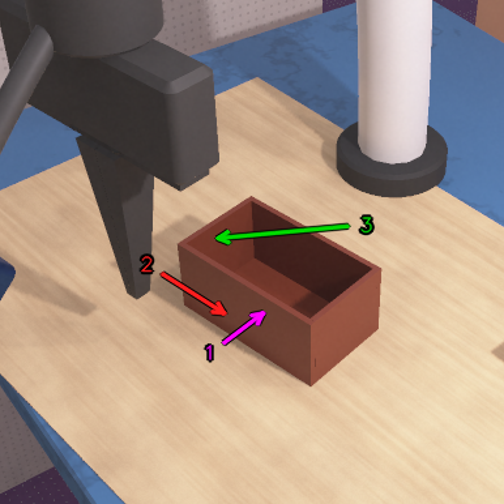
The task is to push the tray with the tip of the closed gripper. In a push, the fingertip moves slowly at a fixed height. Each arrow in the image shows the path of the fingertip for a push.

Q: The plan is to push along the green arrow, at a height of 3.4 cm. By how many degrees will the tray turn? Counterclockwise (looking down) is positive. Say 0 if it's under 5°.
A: 26
